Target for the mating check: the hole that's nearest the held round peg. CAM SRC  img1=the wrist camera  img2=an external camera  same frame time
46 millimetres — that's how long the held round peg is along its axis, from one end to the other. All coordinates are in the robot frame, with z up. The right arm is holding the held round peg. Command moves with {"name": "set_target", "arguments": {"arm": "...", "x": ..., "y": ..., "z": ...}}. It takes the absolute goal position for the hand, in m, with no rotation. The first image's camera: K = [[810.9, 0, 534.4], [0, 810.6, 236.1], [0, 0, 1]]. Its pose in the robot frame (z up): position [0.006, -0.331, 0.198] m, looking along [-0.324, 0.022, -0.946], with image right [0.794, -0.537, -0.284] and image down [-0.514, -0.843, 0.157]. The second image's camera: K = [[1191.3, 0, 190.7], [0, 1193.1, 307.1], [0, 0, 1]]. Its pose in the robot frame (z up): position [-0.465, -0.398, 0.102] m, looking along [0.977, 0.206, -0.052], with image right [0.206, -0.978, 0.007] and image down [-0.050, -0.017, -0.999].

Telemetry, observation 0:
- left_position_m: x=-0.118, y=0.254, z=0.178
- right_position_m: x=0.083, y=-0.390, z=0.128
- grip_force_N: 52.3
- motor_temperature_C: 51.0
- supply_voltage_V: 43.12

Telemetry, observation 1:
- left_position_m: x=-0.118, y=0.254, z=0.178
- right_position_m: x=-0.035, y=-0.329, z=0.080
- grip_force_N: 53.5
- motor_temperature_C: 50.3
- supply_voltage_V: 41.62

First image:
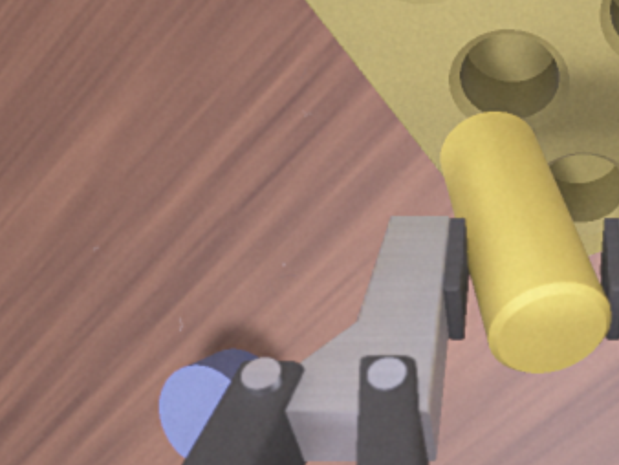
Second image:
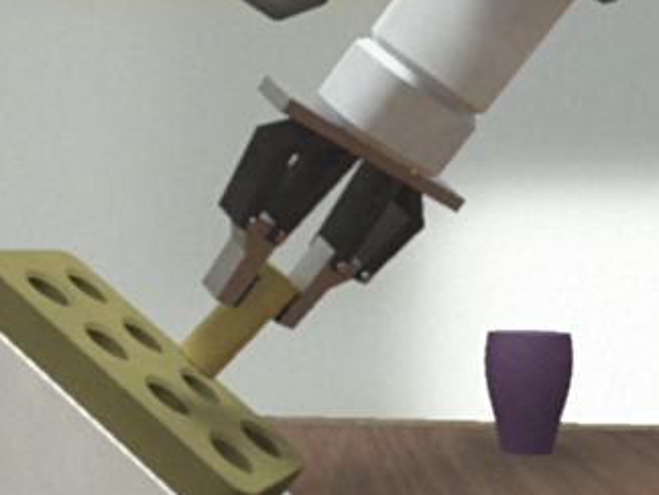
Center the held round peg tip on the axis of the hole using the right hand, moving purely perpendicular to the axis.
{"name": "set_target", "arguments": {"arm": "right", "x": -0.030, "y": -0.329, "z": 0.081}}

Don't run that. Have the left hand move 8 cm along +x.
{"name": "set_target", "arguments": {"arm": "left", "x": -0.038, "y": 0.254, "z": 0.178}}

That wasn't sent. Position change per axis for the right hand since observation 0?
x=-0.118, y=0.061, z=-0.048

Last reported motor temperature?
50.3 C
